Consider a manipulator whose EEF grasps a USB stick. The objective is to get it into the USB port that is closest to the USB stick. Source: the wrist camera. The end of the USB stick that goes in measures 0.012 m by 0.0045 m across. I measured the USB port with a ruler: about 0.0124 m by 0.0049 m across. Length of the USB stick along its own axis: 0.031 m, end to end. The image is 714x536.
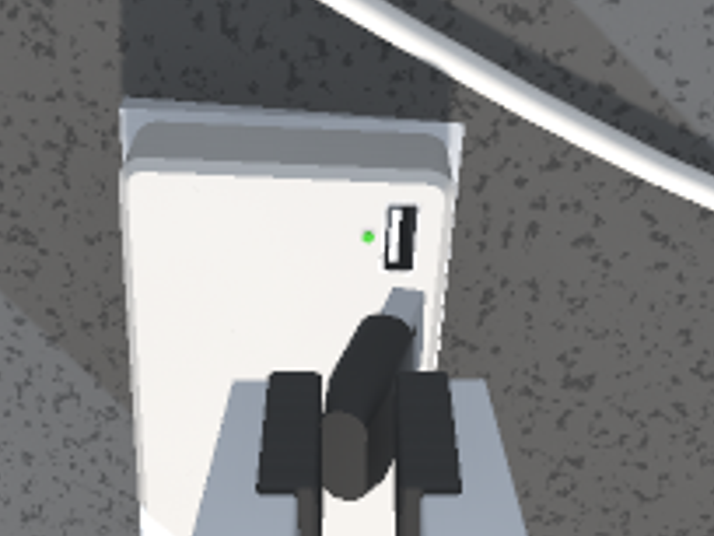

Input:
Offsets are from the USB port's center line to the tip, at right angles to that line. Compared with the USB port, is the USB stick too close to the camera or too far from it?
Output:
Too close
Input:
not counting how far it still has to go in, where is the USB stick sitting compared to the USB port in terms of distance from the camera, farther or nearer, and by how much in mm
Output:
nearer, 2.9 mm
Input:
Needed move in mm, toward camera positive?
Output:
-2.9 mm
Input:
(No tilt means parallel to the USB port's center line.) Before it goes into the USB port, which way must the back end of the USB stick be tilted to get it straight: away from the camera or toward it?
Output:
The back end must be tilted 4° away from the camera.
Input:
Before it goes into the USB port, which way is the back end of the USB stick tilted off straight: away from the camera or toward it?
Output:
The back end is tilted 4° toward the camera.
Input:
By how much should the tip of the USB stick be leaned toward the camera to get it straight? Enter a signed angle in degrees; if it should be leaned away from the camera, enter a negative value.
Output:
4°
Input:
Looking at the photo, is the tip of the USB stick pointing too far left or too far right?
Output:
It's pointing too far right.
